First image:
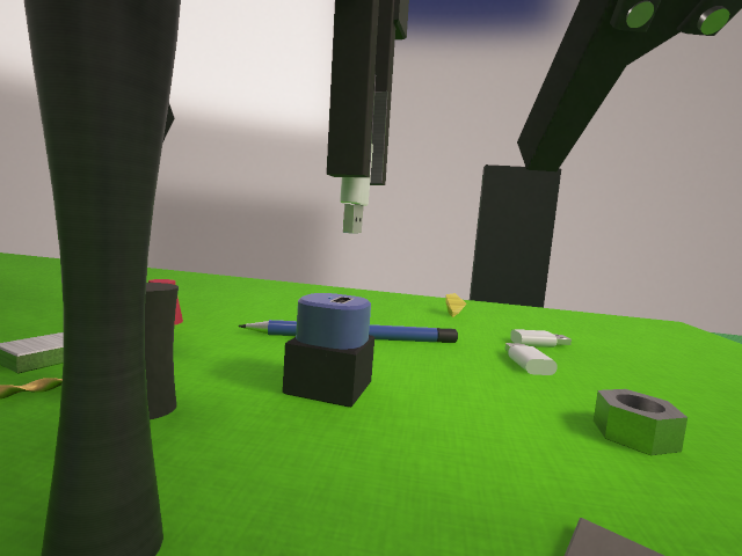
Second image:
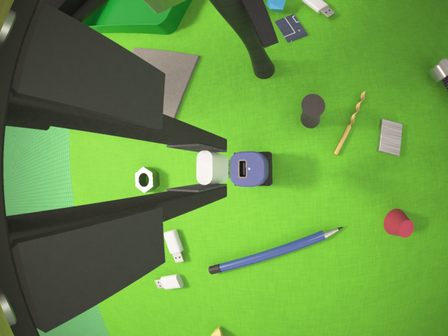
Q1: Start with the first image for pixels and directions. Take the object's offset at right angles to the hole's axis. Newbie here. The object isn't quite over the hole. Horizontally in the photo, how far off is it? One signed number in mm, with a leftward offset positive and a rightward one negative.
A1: -2.2 mm
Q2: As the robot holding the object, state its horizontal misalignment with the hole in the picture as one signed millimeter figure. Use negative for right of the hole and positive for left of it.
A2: -2.2 mm
